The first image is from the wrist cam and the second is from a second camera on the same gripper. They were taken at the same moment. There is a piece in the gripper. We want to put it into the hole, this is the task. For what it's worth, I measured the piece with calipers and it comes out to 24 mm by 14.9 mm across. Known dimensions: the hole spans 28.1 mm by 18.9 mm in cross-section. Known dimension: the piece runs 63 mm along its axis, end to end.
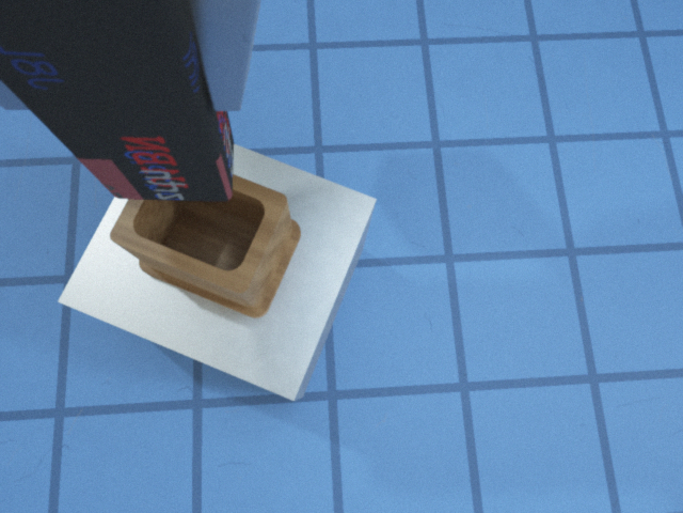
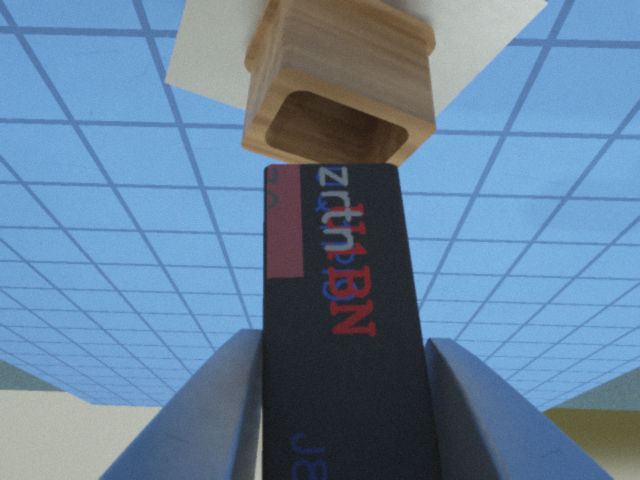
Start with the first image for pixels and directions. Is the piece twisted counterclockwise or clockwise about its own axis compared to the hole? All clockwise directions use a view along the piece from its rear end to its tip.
counterclockwise
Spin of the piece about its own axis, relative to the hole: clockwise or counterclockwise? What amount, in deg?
23° counterclockwise
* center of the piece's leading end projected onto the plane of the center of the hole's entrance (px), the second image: (330, 119)
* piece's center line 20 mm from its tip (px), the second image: (335, 283)
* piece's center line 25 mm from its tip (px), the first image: (144, 110)
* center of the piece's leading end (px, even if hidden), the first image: (175, 167)
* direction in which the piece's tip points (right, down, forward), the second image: [-0.05, -0.89, 0.46]
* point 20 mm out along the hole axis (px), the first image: (176, 186)
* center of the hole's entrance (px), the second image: (335, 137)
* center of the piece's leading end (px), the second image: (328, 184)
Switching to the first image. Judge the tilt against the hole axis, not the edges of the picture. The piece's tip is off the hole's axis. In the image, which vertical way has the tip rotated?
Up
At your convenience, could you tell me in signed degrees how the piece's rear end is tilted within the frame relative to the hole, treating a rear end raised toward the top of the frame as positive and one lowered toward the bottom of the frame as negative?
-2°
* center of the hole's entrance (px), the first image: (199, 217)
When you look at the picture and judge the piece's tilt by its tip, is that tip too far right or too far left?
The tip is too far left.
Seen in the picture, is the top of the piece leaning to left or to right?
right
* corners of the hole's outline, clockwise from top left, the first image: (164, 162), (269, 203), (236, 275), (127, 231)
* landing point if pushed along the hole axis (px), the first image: (194, 195)
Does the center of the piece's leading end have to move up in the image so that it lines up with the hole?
no
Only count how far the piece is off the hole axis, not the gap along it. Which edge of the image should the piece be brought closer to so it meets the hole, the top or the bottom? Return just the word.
bottom
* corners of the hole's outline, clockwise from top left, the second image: (293, 85), (415, 131), (369, 179), (259, 143)
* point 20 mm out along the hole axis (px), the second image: (334, 216)
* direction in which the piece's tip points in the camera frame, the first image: [-0.11, 0.21, 0.97]
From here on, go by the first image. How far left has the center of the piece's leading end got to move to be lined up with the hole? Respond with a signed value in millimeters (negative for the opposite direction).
-2
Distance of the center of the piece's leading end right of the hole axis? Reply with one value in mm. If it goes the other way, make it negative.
-2
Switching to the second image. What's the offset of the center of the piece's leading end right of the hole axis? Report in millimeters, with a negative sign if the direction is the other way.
-1
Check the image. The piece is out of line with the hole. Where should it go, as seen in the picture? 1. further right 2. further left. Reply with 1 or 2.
1
